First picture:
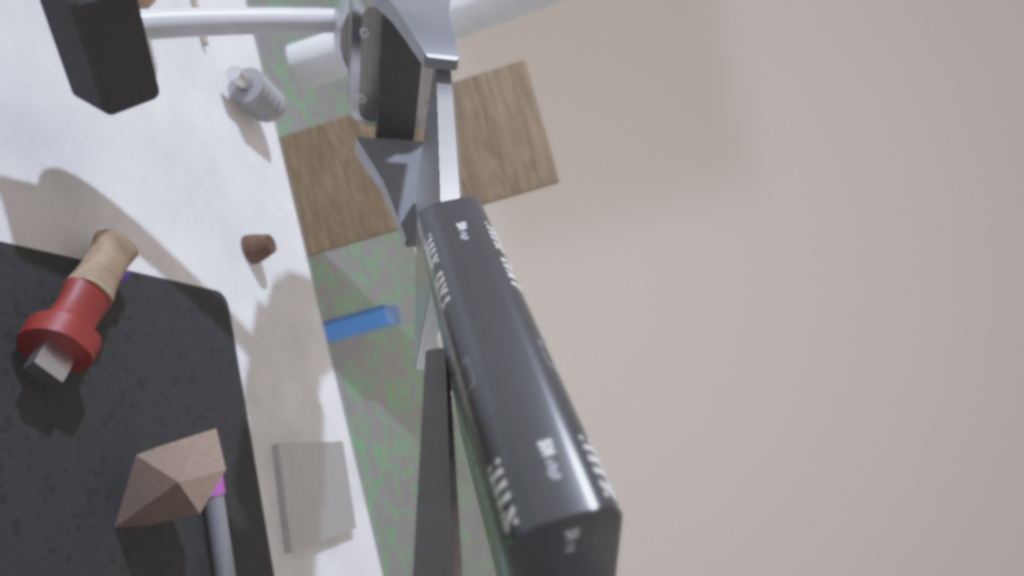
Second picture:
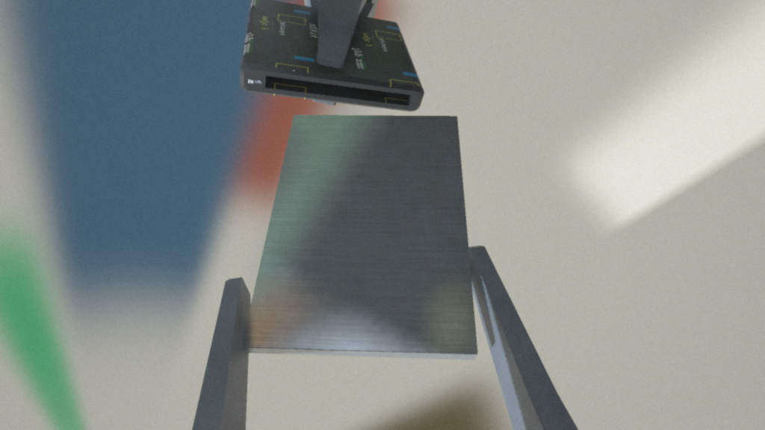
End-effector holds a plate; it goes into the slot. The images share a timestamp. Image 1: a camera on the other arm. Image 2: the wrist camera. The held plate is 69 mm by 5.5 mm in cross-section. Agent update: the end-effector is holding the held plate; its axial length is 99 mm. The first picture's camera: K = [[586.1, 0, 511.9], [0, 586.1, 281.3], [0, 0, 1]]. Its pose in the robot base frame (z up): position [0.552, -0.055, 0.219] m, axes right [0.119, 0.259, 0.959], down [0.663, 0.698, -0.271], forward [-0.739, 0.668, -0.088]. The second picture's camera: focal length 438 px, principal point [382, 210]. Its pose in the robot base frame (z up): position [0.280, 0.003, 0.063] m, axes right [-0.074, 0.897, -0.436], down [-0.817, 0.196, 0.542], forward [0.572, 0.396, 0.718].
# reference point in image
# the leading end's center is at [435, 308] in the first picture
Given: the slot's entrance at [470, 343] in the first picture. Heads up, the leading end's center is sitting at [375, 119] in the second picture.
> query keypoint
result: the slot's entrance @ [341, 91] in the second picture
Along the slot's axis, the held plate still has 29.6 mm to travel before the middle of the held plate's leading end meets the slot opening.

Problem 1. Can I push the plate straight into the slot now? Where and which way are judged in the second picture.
Not yet. Tilt the plate's back end 11.2° to the right and 6.9° nearer to the camera, pivoting on its leading end. Twist it 15.2° clockwise, as seen from its back end. Move the plate 13 mm to the left and 2 mm further from the camera. Then slide it straight in.

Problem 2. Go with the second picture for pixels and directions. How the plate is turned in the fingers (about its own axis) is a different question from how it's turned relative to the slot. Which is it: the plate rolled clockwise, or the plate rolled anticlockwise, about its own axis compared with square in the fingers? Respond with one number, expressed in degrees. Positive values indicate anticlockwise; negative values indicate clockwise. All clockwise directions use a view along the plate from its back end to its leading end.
0.7

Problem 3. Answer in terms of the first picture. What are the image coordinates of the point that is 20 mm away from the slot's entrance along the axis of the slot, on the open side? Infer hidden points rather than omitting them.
[455, 296]

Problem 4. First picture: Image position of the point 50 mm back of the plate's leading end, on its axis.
[433, 203]

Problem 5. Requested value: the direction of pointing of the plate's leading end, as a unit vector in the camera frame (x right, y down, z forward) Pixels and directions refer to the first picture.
[0.10, 0.74, -0.66]

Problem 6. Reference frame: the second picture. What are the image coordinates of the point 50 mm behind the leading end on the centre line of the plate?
[368, 216]

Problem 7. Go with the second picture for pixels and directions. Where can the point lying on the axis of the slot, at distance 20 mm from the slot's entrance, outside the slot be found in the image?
[344, 115]

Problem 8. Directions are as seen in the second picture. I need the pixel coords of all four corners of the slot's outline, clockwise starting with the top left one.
[265, 75], [412, 95], [409, 105], [265, 87]

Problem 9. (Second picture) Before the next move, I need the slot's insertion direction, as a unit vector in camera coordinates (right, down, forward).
[-0.14, -0.72, 0.68]

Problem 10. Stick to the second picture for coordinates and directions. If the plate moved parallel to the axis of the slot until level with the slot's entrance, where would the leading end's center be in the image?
[366, 83]

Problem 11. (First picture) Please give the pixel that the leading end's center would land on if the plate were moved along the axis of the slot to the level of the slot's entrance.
[453, 377]

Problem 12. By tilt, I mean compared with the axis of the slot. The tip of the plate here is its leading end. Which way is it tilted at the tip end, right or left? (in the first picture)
left

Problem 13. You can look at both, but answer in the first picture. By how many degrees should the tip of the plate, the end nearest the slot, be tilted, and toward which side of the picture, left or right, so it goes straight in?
10.8° to the right

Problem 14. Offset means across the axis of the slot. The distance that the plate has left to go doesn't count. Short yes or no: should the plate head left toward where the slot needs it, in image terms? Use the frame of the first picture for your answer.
No
